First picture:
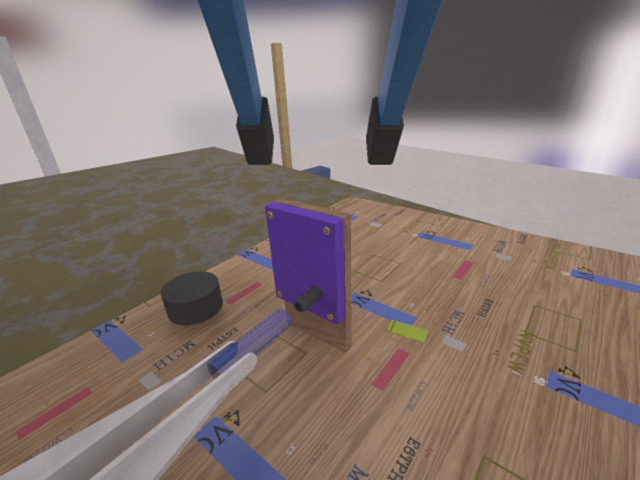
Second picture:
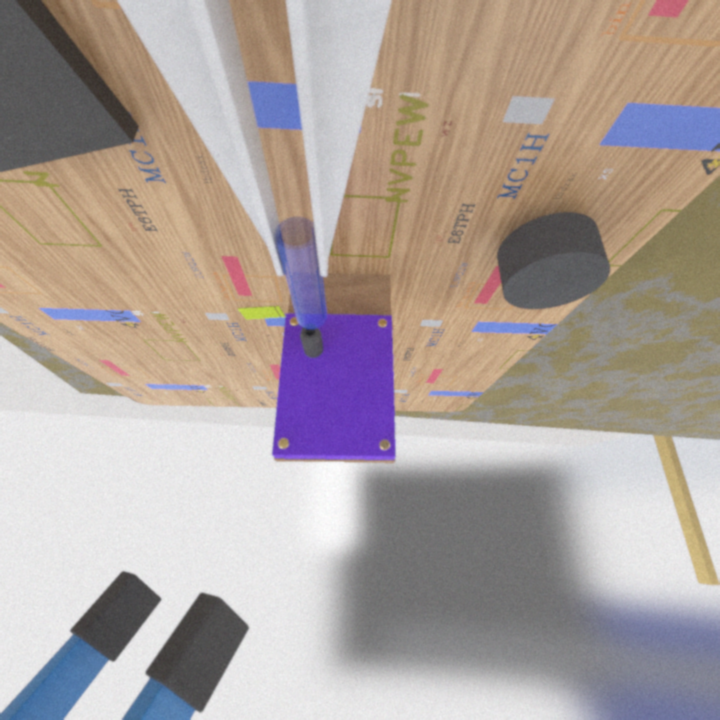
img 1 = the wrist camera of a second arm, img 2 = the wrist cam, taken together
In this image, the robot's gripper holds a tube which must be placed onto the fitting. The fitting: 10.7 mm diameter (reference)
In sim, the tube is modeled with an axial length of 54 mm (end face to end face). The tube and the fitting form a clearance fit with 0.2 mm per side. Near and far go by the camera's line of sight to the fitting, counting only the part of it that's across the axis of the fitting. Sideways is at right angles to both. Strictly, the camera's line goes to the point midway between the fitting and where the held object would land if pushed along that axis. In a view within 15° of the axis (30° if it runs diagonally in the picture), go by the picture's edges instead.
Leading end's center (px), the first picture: (284, 317)
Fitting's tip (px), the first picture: (298, 307)
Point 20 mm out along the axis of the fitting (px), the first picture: (277, 324)
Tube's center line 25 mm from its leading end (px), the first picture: (255, 341)
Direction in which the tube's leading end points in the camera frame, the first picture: [0.60, -0.39, 0.70]
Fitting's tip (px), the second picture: (309, 331)
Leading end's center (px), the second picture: (311, 316)
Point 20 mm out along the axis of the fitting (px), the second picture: (305, 309)
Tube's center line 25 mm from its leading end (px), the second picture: (306, 284)
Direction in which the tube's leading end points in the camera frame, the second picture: [-0.02, 0.40, 0.92]
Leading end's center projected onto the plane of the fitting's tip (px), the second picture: (314, 328)
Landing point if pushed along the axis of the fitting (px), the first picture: (296, 307)
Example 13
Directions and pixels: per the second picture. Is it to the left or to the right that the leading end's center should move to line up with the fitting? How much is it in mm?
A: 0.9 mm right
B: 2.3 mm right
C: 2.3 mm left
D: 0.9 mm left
C
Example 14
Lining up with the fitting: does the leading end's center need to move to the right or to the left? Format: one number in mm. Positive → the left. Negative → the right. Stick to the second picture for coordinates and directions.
2.3
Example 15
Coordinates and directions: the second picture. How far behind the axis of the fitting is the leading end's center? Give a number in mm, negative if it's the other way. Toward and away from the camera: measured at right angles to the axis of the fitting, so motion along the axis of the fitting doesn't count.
1.1
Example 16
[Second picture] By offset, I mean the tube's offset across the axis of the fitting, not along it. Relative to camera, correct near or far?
Near
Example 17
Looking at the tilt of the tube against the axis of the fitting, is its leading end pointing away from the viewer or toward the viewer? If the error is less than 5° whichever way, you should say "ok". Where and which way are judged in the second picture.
ok
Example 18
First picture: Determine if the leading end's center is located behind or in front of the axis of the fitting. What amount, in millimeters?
2.5 mm behind
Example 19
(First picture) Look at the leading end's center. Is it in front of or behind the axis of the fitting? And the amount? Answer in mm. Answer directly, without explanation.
2.5 mm behind
